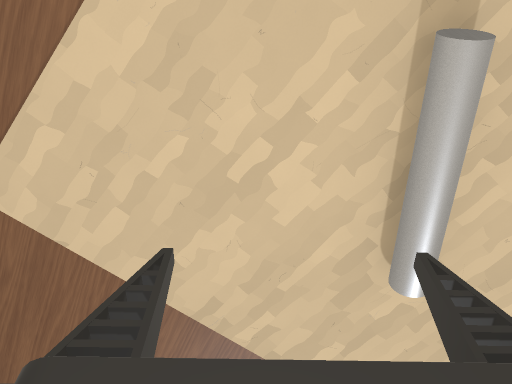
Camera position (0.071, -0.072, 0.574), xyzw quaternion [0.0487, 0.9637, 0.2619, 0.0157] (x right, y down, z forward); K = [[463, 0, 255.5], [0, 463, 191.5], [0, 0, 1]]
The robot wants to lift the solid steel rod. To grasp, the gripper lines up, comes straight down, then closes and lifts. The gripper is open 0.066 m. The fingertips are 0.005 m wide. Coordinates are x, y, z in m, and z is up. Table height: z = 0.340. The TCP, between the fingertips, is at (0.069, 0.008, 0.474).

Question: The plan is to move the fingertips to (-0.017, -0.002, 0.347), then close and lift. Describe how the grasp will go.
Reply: It swings in the fingers, since they grip too far from its center of mass.
